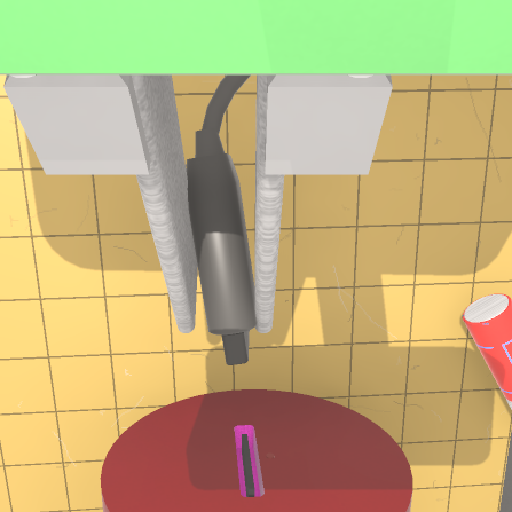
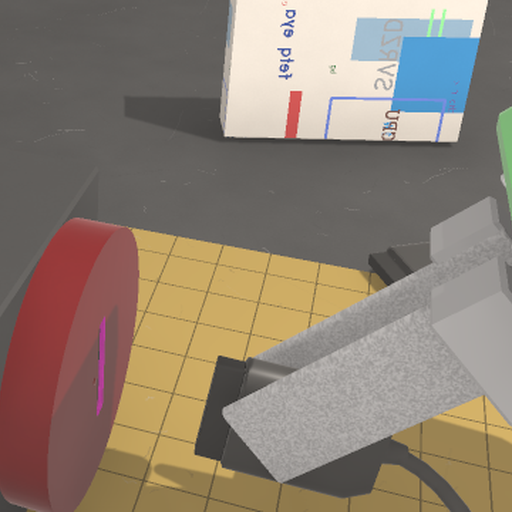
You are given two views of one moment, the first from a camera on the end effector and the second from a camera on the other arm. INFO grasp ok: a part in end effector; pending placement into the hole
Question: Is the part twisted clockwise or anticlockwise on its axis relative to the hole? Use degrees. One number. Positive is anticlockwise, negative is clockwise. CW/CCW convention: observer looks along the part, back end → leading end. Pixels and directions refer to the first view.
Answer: -4.5
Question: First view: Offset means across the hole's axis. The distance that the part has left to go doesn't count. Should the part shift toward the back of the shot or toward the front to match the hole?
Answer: Toward the front
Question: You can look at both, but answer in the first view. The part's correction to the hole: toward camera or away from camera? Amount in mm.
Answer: Toward camera, 5.6 mm.
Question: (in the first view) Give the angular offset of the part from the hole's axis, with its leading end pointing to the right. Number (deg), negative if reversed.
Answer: 8.5
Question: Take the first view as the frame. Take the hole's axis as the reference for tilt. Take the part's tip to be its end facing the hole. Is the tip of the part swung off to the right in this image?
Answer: Yes.
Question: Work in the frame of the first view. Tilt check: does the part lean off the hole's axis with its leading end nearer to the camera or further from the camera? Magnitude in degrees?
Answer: 6.7° nearer
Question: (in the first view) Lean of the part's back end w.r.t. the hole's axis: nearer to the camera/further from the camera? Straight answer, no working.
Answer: further
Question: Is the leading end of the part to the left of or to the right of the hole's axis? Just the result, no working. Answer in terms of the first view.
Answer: left
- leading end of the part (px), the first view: (239, 344)
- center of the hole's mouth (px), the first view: (247, 457)
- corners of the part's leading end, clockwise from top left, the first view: (231, 330), (249, 327), (248, 363), (226, 366)
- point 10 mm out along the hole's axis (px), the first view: (248, 421)
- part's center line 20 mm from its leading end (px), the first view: (226, 262)
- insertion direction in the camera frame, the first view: [-0.01, 0.95, 0.32]
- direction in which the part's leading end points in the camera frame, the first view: [0.14, 0.97, 0.21]
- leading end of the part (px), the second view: (205, 405)
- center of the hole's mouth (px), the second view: (101, 367)
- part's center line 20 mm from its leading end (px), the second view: (284, 425)
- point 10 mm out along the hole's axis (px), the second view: (138, 376)
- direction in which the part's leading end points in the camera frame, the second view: [-0.97, -0.21, 0.13]
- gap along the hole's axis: 27.6 mm
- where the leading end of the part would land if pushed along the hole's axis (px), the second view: (102, 379)
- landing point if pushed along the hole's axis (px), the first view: (239, 444)
